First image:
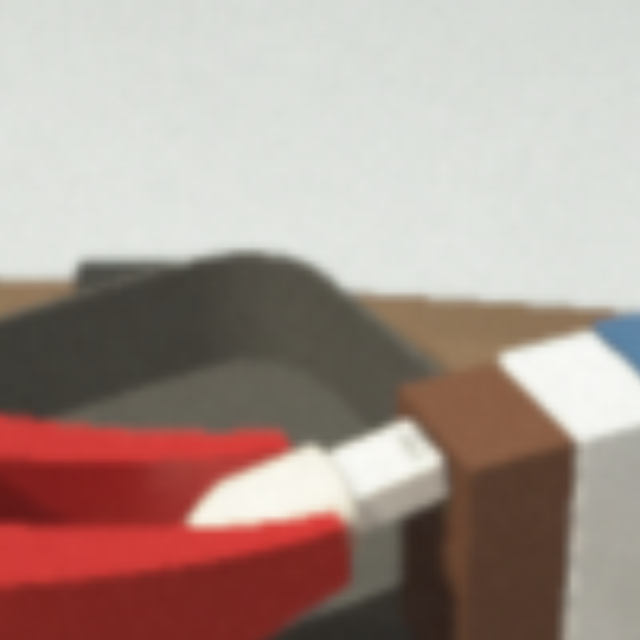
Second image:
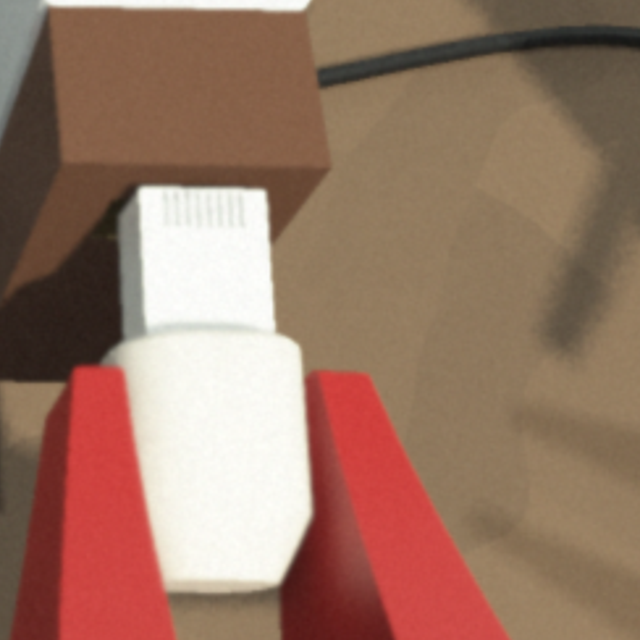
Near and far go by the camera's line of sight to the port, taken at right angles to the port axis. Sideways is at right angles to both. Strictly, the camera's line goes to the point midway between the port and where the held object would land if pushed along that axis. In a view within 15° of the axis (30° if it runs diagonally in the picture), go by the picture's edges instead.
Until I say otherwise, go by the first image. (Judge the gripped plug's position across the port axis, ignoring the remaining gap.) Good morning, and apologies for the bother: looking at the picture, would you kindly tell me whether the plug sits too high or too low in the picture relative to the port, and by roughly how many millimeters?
Too high, by 3.1 mm
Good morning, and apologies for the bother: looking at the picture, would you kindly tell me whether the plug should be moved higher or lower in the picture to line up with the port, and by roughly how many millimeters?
Lower, by 3.1 mm
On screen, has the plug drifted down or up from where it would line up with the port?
Up
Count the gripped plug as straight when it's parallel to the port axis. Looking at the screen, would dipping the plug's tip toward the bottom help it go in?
Yes
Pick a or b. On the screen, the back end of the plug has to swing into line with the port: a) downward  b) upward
b
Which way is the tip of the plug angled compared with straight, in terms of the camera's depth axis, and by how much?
Toward the camera, 6°
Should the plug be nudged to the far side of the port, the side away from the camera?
Yes
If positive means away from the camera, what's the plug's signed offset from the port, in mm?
-3.8 mm
